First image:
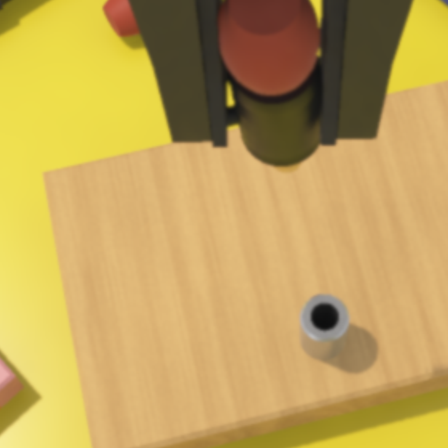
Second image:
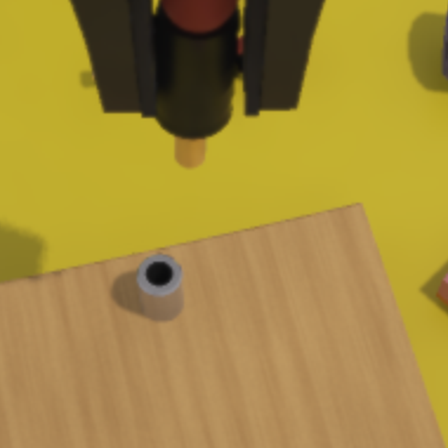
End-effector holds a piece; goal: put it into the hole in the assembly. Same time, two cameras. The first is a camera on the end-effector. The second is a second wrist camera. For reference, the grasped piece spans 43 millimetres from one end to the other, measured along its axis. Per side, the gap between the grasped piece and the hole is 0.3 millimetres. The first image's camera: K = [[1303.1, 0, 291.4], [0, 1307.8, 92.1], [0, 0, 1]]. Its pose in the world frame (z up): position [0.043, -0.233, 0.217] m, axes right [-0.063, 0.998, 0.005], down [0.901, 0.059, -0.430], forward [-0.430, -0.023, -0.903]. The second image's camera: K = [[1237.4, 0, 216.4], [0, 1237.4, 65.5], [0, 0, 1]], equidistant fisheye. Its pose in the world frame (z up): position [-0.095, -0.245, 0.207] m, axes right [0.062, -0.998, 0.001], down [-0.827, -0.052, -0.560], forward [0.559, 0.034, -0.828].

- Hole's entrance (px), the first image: (324, 316)
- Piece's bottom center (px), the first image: (286, 157)
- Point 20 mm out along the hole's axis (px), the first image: (328, 276)
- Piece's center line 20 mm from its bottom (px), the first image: (277, 96)
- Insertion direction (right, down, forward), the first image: [0.00, 0.43, 0.90]
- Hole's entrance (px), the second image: (159, 273)
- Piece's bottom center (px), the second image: (189, 156)
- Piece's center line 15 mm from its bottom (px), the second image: (193, 84)
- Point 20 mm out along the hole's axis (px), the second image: (153, 217)
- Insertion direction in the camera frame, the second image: [0.00, 0.56, 0.83]
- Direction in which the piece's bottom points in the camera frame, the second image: [-0.05, 0.61, 0.79]
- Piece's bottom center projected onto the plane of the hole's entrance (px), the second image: (195, 306)
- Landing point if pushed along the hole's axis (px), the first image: (286, 279)
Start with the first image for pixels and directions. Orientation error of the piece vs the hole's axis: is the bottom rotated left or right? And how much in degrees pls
3° right
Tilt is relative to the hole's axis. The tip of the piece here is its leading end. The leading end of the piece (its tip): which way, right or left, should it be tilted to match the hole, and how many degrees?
Left, 3°
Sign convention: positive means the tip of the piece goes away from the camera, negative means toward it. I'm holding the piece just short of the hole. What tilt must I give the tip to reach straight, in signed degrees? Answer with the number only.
-4
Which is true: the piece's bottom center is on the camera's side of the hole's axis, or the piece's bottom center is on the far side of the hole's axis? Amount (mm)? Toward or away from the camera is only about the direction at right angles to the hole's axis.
5.5 mm to the far side
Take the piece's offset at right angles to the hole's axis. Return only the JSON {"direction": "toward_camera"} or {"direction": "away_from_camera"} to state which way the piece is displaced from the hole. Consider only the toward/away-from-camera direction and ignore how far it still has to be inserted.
{"direction": "away_from_camera"}
